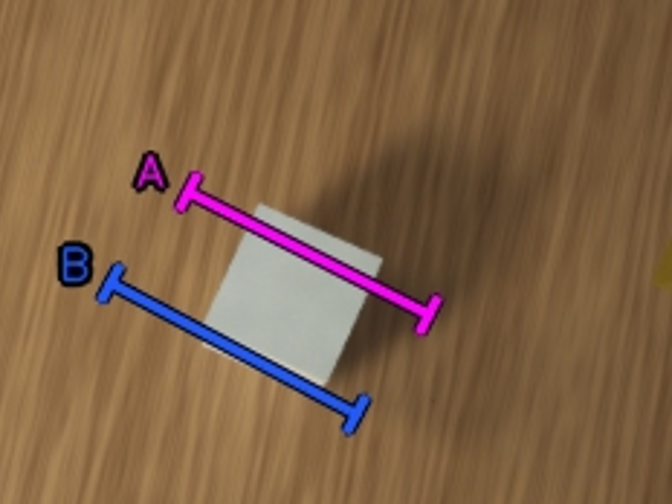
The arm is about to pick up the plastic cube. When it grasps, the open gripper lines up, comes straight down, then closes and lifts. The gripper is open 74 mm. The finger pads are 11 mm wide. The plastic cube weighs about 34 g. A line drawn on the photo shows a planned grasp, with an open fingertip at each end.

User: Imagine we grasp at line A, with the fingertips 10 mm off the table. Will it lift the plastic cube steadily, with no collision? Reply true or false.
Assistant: true
